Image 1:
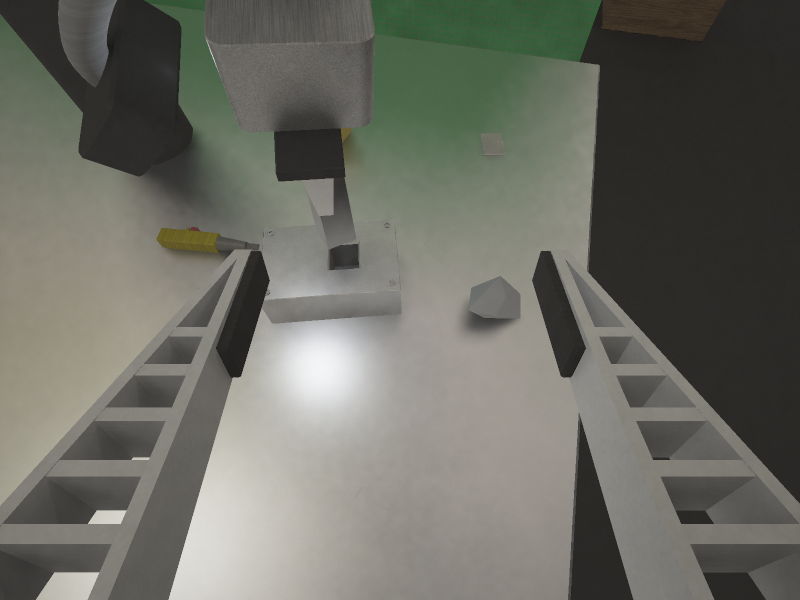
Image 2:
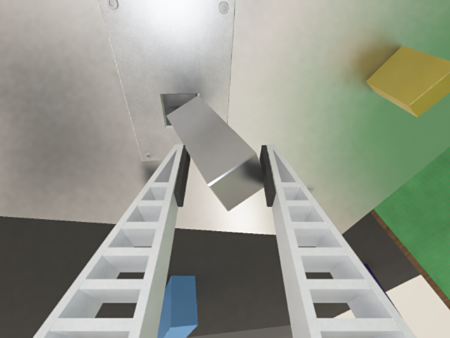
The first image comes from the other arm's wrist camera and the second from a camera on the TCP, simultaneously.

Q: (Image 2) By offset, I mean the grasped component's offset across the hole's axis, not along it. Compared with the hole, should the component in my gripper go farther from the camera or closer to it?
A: It should go farther from the camera.

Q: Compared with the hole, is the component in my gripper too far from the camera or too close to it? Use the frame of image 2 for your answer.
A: It's too close to the camera.

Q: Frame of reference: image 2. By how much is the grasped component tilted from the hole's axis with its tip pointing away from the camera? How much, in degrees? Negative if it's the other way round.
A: 3

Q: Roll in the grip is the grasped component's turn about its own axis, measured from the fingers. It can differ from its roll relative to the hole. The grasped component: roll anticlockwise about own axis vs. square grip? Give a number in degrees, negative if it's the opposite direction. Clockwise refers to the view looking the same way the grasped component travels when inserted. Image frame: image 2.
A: 23

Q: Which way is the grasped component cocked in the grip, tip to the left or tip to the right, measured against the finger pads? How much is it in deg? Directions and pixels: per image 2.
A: Left, 26°

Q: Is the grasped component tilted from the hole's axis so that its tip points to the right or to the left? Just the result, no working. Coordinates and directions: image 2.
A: Left

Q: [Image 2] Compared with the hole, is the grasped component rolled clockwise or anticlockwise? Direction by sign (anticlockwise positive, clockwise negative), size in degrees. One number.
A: 25
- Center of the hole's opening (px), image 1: (343, 255)
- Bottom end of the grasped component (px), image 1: (337, 236)
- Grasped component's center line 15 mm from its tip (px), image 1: (332, 217)
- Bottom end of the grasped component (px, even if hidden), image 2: (191, 119)
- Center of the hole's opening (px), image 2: (181, 111)
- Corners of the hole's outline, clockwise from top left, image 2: (162, 95), (197, 94), (198, 125), (166, 126)
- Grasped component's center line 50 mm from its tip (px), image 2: (233, 175)
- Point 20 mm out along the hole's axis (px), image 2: (182, 129)
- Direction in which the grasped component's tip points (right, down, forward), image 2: [-0.43, -0.58, 0.69]
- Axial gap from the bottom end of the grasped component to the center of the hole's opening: 15 mm
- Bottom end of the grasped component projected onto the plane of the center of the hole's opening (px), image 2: (189, 107)
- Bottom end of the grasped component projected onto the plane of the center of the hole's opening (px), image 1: (340, 250)

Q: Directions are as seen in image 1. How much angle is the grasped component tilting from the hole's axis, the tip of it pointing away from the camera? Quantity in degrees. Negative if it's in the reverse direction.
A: -16

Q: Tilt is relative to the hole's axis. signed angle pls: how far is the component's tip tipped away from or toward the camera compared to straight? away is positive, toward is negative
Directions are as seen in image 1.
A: -16°
